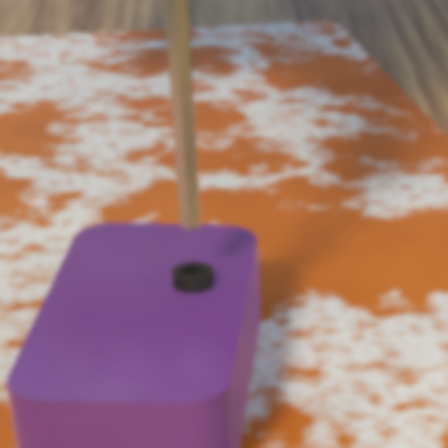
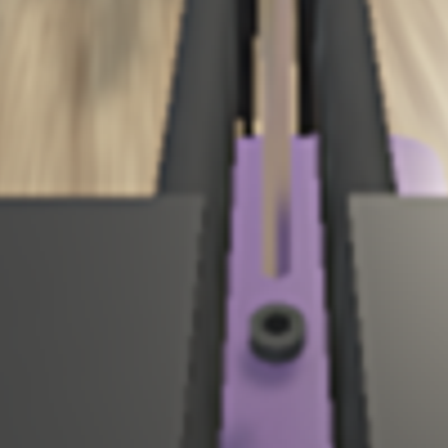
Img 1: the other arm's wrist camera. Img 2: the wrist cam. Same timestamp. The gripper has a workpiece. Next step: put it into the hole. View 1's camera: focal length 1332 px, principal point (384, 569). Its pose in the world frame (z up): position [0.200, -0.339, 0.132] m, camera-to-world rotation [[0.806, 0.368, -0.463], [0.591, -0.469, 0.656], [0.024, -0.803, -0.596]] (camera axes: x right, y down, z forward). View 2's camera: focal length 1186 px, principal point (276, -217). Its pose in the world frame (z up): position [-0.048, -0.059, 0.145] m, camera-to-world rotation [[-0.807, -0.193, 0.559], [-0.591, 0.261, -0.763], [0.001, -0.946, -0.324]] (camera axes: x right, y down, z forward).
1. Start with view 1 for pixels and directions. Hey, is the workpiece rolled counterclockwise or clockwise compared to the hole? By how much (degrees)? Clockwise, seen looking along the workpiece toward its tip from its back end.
Unclear from this view: probably between 19 deg clockwise and 24 deg counterclockwise. I'd look again from closer, or from another side.
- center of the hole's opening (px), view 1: (192, 270)
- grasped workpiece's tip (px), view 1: (190, 226)
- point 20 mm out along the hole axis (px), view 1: (186, 169)
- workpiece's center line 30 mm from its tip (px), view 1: (180, 64)
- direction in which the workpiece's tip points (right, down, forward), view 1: [-0.03, 0.80, 0.60]
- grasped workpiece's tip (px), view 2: (276, 269)
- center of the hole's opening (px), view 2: (277, 323)
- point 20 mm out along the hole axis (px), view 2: (277, 201)
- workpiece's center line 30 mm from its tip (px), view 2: (276, 75)
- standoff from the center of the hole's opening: 9.0 mm
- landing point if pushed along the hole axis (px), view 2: (276, 323)
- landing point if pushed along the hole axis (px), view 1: (193, 270)
